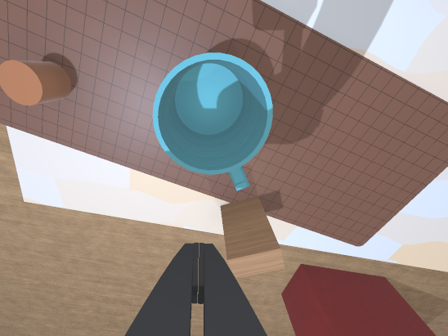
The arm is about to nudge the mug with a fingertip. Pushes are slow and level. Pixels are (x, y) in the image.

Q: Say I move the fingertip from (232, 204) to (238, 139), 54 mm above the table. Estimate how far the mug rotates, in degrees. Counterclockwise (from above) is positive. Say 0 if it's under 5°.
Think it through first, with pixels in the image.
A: In the image, it goes mostly up.
The center of mass is at (212, 114).
The push's line passes right of the center of mass.
Pushing up, right of the center of mass, turns it counterclockwise.
Answer: 21
